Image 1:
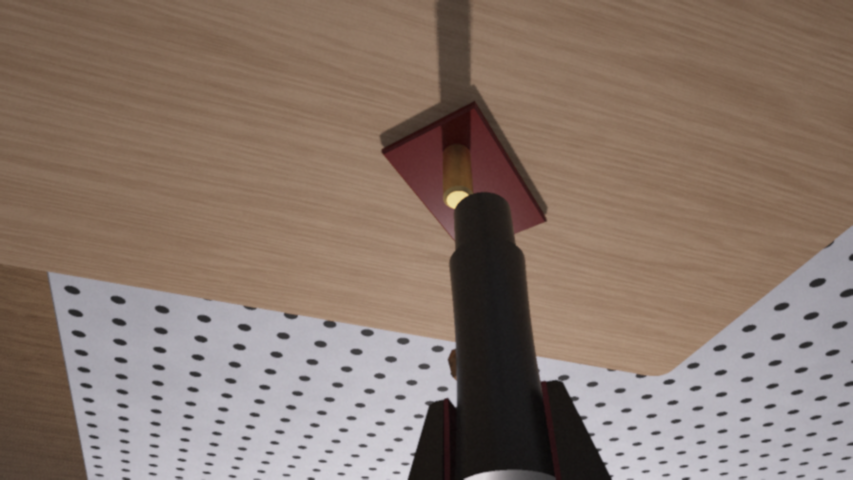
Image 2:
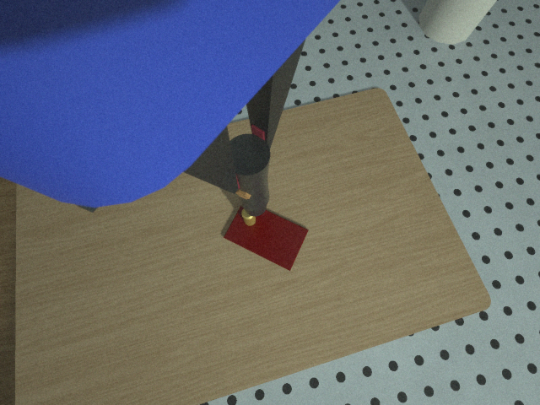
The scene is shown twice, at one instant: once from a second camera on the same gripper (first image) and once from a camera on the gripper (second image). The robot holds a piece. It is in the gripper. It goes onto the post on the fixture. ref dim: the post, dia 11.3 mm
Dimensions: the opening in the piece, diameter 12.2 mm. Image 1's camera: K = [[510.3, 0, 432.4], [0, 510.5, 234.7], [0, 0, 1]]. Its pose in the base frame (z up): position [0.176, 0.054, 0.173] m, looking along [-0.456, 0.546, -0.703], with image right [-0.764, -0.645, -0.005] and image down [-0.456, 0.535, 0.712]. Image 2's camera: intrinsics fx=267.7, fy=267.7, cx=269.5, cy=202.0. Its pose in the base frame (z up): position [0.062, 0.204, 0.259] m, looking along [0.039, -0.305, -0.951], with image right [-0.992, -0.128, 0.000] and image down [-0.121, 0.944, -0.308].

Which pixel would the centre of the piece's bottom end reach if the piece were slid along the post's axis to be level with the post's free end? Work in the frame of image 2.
[255, 207]
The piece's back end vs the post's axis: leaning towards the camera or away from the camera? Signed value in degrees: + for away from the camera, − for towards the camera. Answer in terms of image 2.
0
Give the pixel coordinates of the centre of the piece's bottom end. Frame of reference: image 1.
[482, 212]
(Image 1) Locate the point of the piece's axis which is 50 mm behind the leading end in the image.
[493, 332]
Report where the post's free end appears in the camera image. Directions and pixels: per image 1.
[458, 200]
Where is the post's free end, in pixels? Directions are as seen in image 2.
[247, 212]
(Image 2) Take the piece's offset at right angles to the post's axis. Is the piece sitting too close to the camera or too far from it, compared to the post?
Too far
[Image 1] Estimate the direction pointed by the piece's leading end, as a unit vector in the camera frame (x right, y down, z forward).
[0.00, -0.72, 0.70]
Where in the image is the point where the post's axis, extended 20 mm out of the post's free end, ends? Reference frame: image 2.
[245, 205]
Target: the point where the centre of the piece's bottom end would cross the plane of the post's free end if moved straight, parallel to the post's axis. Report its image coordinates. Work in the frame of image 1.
[480, 199]
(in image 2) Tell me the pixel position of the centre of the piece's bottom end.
[255, 205]
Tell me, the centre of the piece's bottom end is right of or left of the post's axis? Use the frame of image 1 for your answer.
right
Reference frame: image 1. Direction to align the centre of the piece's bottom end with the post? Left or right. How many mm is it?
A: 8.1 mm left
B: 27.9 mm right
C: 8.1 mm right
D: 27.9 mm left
A
